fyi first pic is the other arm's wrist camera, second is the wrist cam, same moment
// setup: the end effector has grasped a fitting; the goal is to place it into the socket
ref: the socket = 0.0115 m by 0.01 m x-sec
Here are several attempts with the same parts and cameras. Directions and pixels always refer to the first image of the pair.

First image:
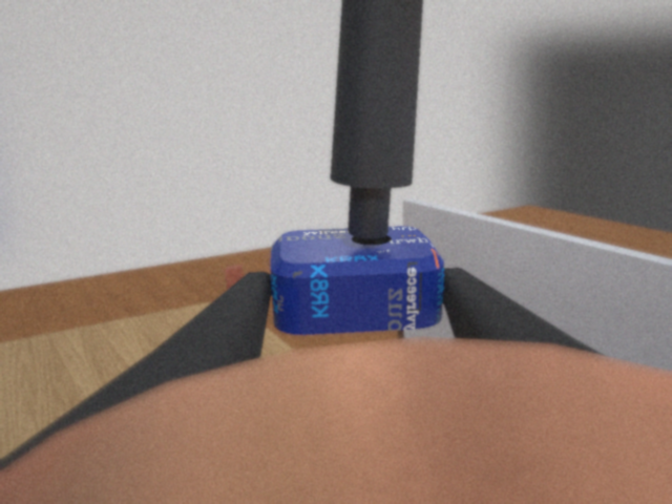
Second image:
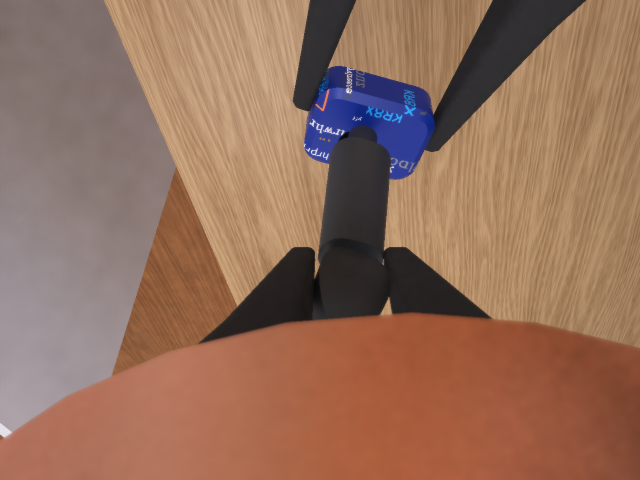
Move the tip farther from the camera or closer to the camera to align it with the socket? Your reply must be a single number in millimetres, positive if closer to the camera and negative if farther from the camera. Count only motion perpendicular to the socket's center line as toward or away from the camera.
-6
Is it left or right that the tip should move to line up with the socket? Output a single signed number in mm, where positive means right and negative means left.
+1
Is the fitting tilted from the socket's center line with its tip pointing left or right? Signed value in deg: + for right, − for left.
-4
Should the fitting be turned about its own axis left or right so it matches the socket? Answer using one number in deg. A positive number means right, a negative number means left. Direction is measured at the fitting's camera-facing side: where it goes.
-1
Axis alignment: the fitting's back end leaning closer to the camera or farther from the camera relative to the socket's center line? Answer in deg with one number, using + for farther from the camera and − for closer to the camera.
0
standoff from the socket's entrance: 3 mm

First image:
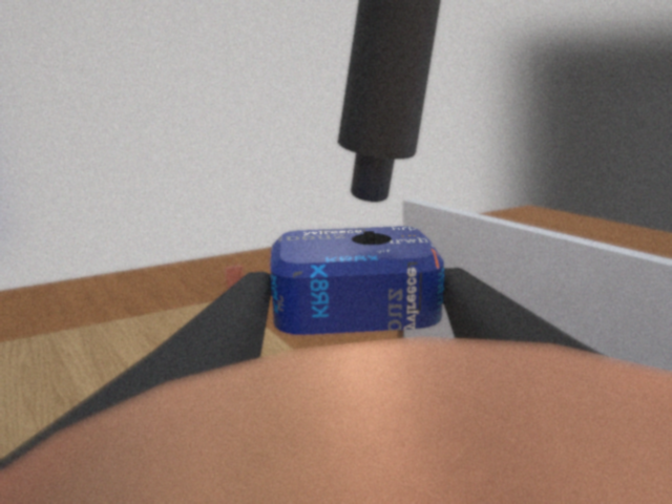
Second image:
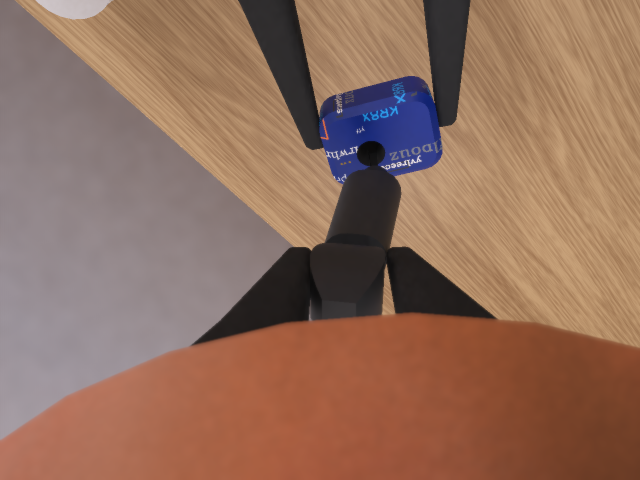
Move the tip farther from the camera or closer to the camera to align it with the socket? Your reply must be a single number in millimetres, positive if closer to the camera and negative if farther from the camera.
+4
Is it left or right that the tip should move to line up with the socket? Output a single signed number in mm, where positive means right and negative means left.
+1
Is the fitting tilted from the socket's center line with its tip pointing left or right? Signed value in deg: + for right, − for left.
-8
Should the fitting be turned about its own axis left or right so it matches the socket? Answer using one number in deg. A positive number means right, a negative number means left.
+15
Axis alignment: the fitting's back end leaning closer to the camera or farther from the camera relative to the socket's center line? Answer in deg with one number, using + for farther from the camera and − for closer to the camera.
-10
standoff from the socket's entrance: 10 mm

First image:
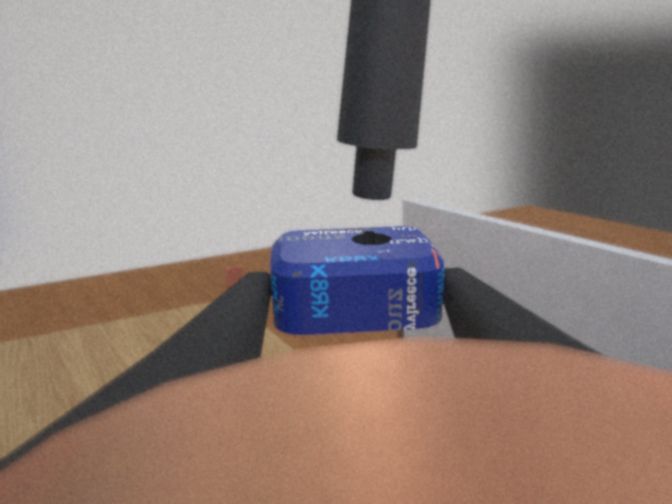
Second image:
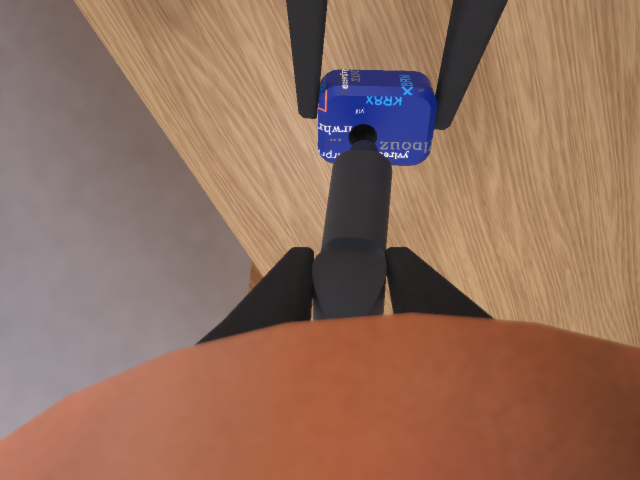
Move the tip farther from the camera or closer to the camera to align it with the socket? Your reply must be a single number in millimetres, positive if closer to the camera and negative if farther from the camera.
0
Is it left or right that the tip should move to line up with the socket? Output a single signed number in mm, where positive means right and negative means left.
0
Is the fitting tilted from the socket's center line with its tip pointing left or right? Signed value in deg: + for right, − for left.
-6
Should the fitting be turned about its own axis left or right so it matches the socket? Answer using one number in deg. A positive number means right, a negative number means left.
-2
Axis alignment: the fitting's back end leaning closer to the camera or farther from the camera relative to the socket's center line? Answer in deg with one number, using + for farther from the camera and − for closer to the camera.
+1
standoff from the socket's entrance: 11 mm

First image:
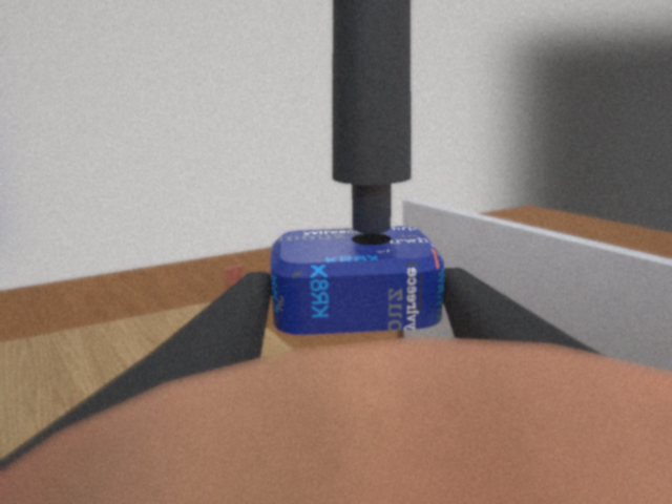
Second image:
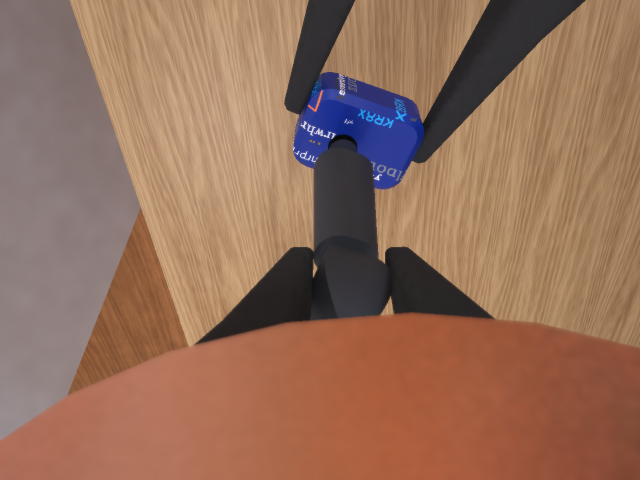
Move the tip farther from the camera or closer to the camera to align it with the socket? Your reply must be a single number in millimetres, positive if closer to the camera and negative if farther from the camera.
0
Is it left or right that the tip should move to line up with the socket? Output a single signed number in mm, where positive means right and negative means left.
0
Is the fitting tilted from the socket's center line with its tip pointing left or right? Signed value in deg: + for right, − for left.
0
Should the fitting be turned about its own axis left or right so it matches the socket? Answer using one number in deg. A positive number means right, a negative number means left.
0
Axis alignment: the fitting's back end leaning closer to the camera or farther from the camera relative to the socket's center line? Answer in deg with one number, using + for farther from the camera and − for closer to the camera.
0
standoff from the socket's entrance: 3 mm

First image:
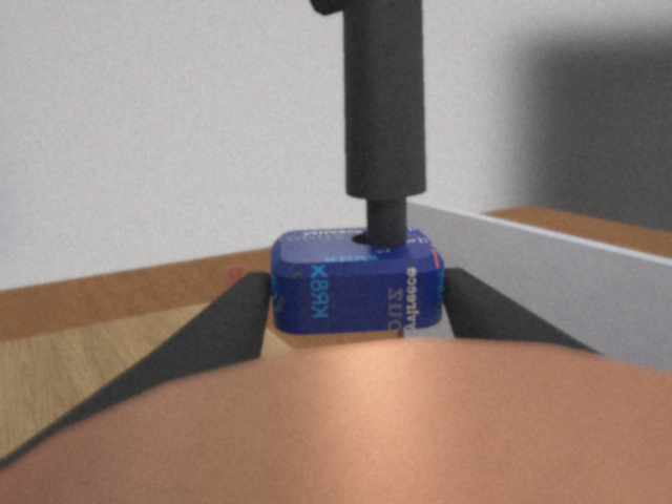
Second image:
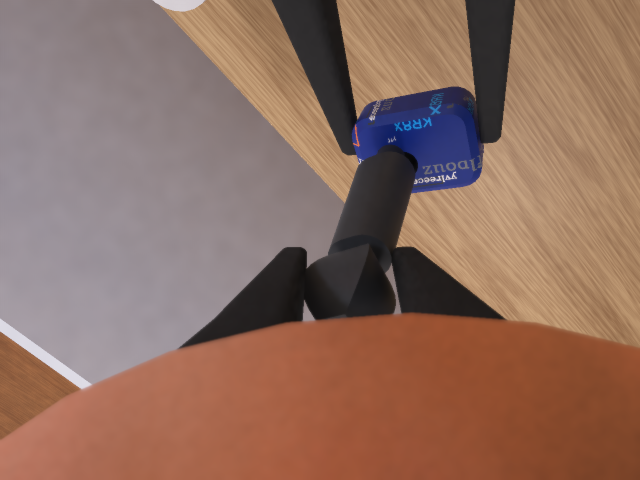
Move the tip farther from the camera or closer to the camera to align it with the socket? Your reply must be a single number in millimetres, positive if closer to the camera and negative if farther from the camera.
-3
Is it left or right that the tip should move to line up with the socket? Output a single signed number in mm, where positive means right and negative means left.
-4
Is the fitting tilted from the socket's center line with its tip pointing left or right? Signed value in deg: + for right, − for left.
+1
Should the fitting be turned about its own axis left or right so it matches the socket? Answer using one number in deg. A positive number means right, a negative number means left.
-11
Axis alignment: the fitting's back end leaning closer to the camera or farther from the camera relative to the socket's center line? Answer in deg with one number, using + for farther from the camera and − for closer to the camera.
0
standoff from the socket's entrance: 0 mm

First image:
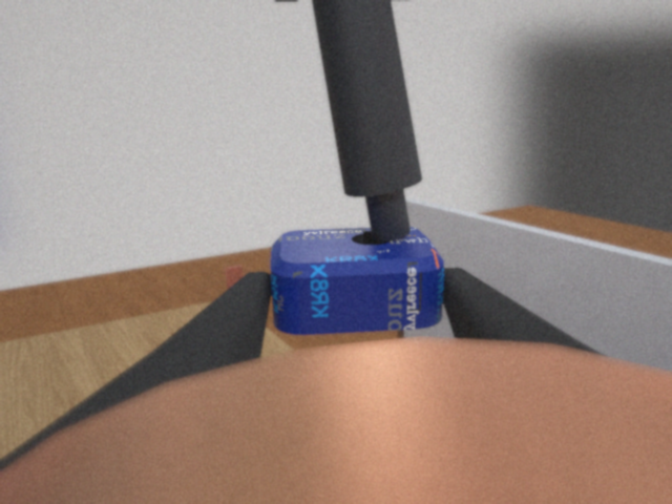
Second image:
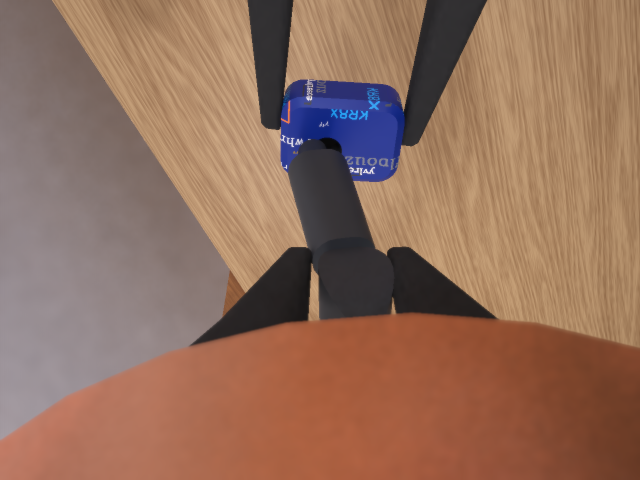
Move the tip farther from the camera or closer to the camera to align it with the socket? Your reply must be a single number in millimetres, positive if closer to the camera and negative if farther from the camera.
+1
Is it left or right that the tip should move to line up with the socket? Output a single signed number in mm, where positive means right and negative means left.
-5
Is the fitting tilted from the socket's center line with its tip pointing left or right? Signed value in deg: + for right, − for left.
+10
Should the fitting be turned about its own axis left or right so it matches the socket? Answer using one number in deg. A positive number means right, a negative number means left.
-4
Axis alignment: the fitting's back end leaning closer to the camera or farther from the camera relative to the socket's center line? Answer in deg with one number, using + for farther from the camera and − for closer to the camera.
-1
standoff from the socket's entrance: 1 mm
